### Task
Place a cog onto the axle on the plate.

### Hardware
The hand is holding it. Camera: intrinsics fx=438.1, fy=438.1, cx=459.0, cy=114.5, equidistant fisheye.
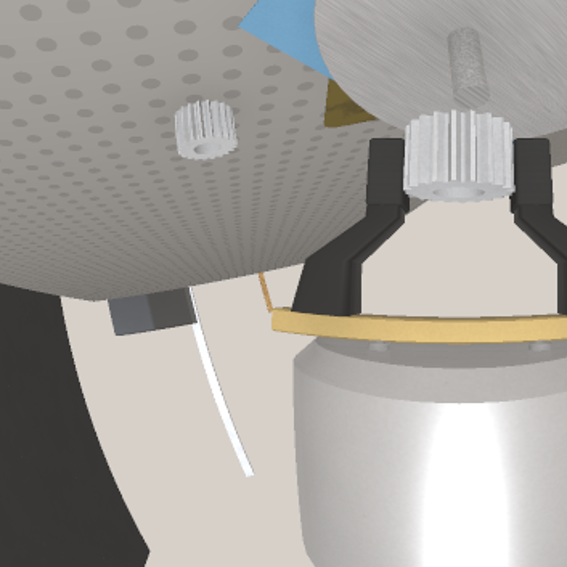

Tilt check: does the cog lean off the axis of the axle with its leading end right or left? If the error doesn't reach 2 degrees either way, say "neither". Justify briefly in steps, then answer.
Leading end at (458, 130)
10 mm back along its center line: (458, 167)
If it were straight, that would be at (462, 163)
The difference has a component of 4.5 px left
At about 4.03 px/mm, that's 4.5 / 4.03 = 1.1 mm
Its rear end leans asin(1.1 / 10) = 6° that way, so its leading end points right
Answer: Right

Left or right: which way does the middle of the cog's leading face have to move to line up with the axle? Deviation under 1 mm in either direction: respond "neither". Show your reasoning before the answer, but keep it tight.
Leading end at (458, 130), axle at (471, 97)
Gap along the axis ≈ 11.5 mm
Pushed straight on, it lands at (454, 95)
Its miss has a component of 16.6 px left
Scale that way ≈ 3.63 px/mm
Offset = 16.6 / 3.63 = 4.6 mm
Answer: Right

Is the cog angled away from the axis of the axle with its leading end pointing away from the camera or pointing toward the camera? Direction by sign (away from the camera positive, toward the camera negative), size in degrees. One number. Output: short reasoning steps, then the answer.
If it were straight, the cog would be seen about 56° from end-on
It's seen about 70° from end-on
Its rear end leans 70 - 56 = 14° away from the camera, so its leading end points toward the camera
Answer: -14

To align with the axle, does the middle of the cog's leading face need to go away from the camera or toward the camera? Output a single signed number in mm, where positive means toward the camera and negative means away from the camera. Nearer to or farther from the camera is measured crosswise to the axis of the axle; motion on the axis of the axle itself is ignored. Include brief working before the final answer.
Leading end at (458, 130), axle at (471, 97)
Gap along the axis ≈ 11.5 mm
Pushed straight on, it lands at (454, 95)
Its miss has a component of 4.7 px toward the camera
Scale that way ≈ 2.23 px/mm
Offset = 4.7 / 2.23 = 2.1 mm
Answer: -2.1

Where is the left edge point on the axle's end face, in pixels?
(453, 100)

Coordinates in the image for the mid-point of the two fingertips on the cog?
(459, 146)

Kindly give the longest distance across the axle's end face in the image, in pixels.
36 px

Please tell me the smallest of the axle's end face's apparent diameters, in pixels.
22 px

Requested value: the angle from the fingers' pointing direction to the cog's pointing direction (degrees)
0 degrees

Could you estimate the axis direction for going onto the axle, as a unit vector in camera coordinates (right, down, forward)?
[-0.10, -0.81, 0.58]

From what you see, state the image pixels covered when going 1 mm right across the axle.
3.6
